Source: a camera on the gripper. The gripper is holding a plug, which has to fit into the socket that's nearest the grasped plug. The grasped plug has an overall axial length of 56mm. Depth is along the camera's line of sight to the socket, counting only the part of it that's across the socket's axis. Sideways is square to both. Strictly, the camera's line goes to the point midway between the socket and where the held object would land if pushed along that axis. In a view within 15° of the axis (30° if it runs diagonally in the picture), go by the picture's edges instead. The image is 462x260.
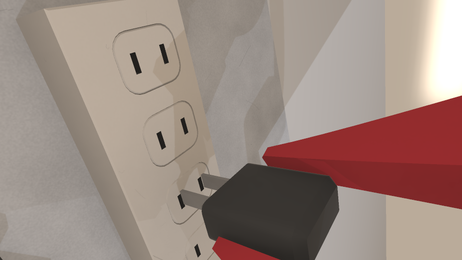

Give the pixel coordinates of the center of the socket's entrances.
[191, 192]
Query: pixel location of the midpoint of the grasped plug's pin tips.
[193, 188]
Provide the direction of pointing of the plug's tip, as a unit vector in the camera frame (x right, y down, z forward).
[-0.79, -0.06, 0.61]
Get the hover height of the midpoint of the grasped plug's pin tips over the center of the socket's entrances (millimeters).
3.4 mm
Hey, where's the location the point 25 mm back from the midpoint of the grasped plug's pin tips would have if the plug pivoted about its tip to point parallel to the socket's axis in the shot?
[241, 203]
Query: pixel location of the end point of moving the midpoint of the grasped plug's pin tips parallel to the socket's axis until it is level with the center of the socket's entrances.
[187, 186]
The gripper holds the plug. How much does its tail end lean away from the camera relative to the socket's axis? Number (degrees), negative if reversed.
-2
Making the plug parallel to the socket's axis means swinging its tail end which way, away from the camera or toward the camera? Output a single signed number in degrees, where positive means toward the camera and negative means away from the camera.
-2
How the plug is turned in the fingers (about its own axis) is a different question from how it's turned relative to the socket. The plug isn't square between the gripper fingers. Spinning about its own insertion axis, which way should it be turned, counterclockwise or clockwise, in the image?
counterclockwise
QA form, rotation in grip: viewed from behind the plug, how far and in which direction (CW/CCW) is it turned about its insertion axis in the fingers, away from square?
23° CW
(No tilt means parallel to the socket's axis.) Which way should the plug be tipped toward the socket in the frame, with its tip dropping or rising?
rising
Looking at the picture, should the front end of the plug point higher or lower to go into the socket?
higher
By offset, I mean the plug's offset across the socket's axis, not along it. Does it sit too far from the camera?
No.
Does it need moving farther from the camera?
Yes.
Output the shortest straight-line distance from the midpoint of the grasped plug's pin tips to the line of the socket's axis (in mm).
4.3 mm
